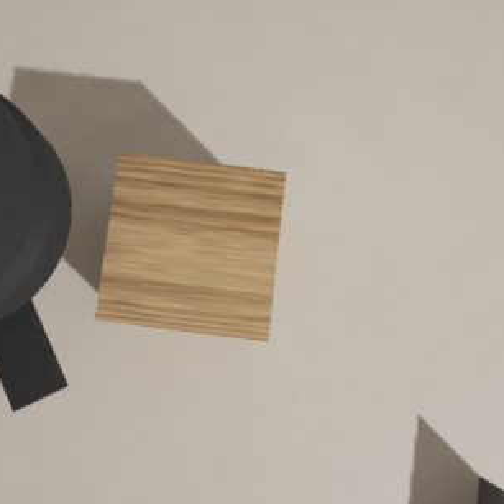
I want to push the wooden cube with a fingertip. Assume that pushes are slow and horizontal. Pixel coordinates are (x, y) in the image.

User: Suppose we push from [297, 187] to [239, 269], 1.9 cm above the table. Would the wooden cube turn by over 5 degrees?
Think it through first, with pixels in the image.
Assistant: In the image, it goes mostly down.
The center of mass is at [193, 254].
The push's line passes right of the center of mass.
Pushing down, right of the center of mass, turns it clockwise.
Answer: Yes.
